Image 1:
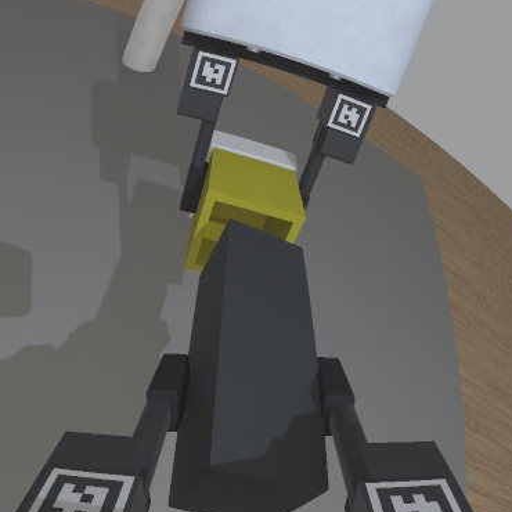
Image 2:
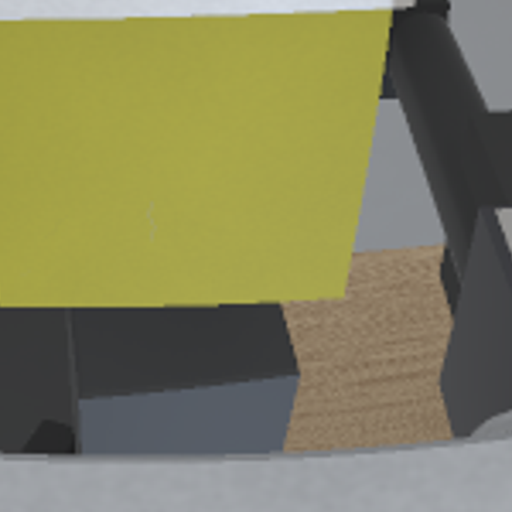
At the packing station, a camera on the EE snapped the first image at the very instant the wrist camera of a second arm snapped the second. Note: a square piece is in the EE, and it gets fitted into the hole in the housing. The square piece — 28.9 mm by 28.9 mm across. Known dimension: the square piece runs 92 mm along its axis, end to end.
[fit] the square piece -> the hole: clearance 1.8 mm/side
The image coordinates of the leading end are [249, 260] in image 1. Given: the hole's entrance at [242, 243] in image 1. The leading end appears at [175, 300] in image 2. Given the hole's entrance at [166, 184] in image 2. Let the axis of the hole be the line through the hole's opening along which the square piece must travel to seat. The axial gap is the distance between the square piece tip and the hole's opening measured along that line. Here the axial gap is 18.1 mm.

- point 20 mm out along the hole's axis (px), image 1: [242, 273]
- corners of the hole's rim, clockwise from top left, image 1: [215, 200], [293, 222], [265, 281], [194, 263]
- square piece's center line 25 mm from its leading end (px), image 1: [249, 306]
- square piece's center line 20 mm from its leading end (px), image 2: [170, 378]
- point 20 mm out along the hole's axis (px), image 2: [166, 279]
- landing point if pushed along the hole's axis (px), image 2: [176, 213]
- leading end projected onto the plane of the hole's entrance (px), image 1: [248, 234]

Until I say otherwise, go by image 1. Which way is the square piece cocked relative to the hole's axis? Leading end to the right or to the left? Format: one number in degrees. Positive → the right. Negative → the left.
1

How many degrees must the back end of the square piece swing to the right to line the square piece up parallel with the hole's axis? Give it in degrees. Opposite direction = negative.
1

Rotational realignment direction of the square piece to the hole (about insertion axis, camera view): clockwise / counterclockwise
counterclockwise

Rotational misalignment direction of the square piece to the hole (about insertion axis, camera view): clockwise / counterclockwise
clockwise

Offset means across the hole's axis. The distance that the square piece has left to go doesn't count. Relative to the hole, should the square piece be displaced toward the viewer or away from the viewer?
Away from the viewer

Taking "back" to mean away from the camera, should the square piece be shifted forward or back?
back

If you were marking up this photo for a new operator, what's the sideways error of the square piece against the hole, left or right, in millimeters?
Right, 3 mm

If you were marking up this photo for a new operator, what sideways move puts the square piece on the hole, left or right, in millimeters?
Left, 3 mm

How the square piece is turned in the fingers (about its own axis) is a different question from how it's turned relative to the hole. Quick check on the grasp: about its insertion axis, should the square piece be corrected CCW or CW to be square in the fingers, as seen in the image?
CCW

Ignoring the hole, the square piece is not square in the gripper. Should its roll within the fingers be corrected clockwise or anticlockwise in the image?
Anticlockwise
